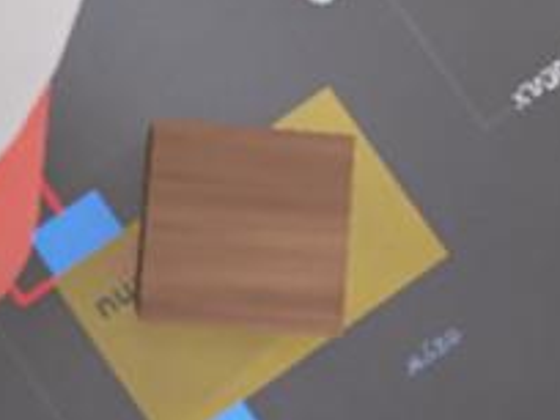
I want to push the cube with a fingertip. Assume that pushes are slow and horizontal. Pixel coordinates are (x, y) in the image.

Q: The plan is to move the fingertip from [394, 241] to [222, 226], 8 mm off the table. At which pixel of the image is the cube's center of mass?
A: [234, 227]

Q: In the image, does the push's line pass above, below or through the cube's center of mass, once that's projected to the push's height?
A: Through it

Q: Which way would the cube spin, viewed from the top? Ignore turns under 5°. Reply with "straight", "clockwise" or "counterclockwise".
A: straight
